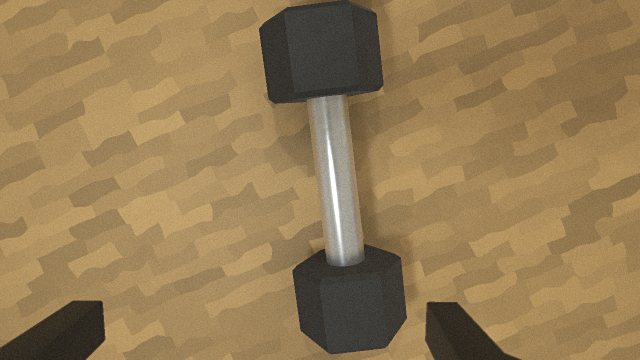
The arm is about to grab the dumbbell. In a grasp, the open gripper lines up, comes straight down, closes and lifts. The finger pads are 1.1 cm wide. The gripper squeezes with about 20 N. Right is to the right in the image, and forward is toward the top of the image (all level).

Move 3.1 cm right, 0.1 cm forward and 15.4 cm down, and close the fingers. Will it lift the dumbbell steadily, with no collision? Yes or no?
No
